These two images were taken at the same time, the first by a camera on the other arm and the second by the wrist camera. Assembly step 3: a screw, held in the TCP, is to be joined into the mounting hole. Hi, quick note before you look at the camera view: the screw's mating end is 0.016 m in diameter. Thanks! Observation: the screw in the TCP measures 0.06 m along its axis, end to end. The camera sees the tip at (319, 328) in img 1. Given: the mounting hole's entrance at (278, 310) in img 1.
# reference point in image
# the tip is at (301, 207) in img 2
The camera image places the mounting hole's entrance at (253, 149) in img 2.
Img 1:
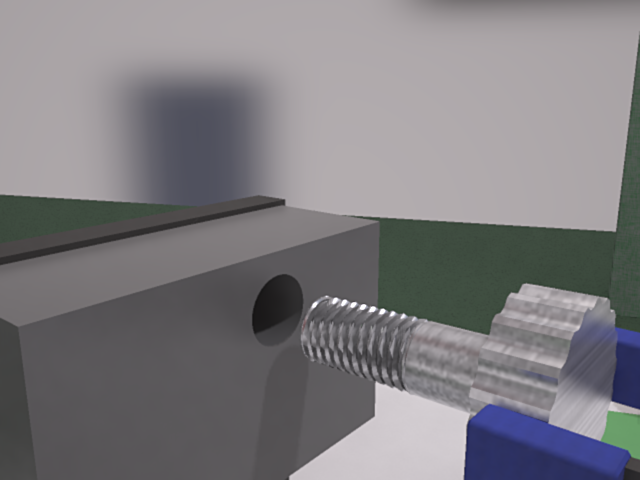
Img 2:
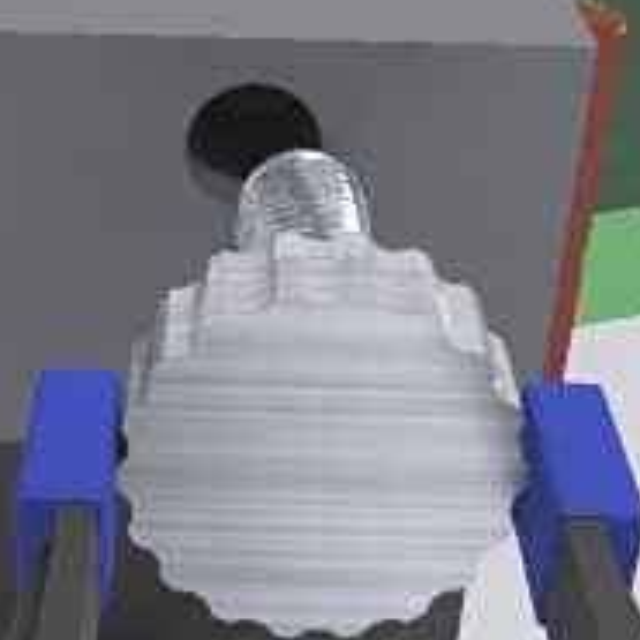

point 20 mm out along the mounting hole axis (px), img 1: (346, 331)
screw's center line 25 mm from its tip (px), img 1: (411, 354)
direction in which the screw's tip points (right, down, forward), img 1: [-0.77, -0.13, 0.62]
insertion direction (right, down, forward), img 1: [-0.77, -0.16, 0.62]
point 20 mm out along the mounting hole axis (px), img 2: (254, 219)
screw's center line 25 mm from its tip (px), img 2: (308, 301)
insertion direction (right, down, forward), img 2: [0.03, -0.58, 0.82]
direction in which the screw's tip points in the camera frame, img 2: [0.03, -0.56, 0.83]
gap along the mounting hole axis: 8 mm
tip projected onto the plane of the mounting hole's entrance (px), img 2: (299, 182)
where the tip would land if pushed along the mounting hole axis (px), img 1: (296, 320)

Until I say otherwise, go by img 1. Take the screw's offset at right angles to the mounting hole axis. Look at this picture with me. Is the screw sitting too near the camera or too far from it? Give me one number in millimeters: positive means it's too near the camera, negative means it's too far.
-7 mm

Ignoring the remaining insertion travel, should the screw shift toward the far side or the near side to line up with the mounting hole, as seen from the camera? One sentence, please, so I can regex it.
It should shift toward the near side.

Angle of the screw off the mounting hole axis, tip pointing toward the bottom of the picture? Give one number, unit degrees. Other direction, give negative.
1.1

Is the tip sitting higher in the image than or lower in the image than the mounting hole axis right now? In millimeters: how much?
lower, 1 mm

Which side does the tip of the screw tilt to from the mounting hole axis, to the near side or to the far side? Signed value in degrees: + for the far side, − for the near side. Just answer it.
0.6
